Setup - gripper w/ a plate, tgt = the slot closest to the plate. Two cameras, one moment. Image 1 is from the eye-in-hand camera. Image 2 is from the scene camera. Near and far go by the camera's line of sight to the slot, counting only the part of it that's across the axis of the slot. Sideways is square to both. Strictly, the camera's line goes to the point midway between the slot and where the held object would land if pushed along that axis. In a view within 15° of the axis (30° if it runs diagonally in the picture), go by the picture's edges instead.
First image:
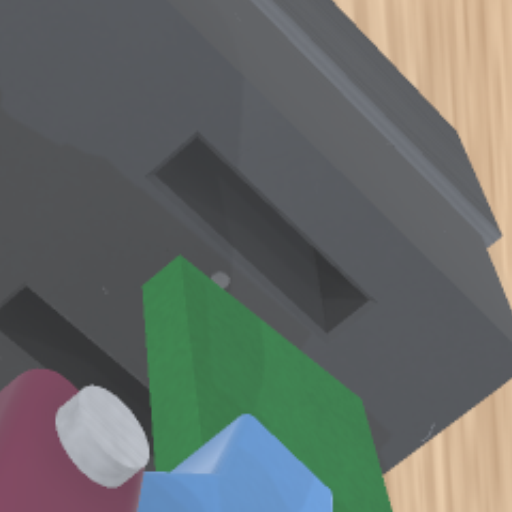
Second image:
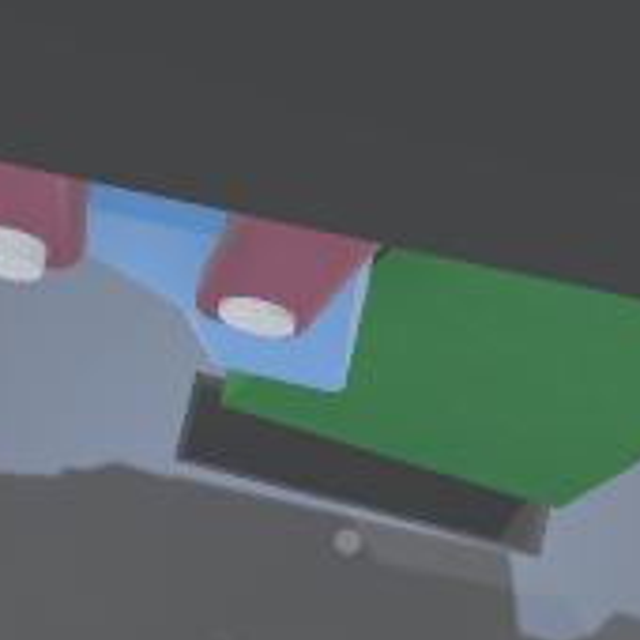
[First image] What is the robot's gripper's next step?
Tilt the plate's tail end 4° left and 7° toward the camera, pivoting on its tip. Shift the plate 1.6 mm right and 1.3 mm toward the camera. Then push it straight in.
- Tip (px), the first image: (256, 343)
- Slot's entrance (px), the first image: (264, 241)
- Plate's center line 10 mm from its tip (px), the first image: (269, 416)
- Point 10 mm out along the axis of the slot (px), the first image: (268, 290)
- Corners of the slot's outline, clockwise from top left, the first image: (153, 177), (197, 139), (369, 303), (327, 337)
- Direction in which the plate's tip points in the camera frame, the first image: [-0.13, -0.50, 0.86]
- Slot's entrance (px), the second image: (365, 463)
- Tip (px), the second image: (395, 426)
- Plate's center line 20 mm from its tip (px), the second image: (481, 362)
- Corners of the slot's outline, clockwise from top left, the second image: (202, 381), (548, 472), (532, 547), (184, 454)
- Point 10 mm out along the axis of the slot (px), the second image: (385, 428)
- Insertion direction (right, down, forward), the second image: [0.08, 0.35, 0.93]
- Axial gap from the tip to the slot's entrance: 17.3 mm
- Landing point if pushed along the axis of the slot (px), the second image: (360, 488)
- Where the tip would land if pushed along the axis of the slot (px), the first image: (250, 253)
